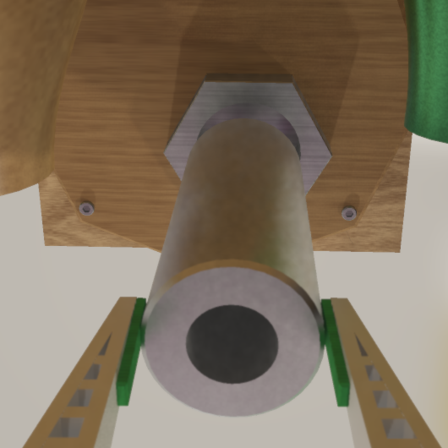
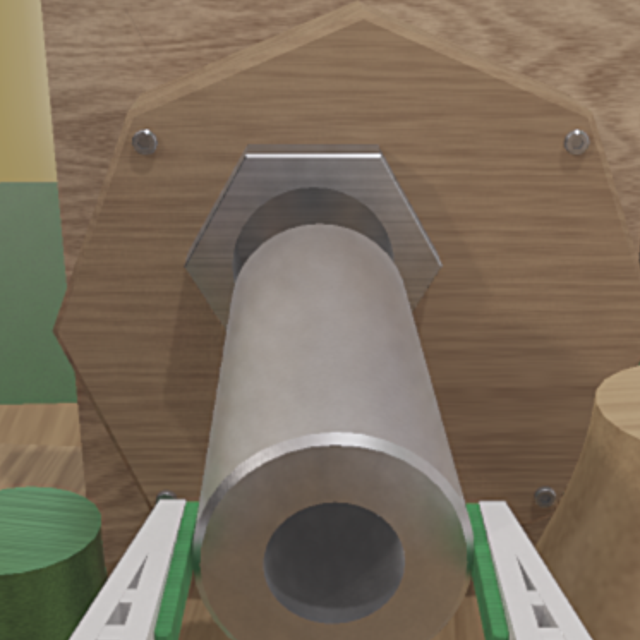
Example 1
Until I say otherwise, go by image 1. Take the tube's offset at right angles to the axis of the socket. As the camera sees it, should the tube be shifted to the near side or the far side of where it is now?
the far side
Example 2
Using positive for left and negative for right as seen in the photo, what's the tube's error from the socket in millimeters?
+1.0 mm
